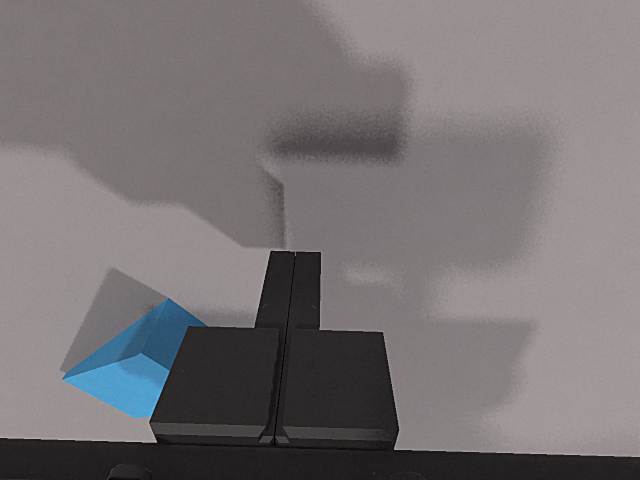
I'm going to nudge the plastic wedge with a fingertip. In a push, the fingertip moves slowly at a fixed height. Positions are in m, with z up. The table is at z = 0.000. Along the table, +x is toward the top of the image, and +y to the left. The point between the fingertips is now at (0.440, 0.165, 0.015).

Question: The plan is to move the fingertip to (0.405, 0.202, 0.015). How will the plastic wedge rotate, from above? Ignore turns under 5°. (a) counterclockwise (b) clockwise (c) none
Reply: c
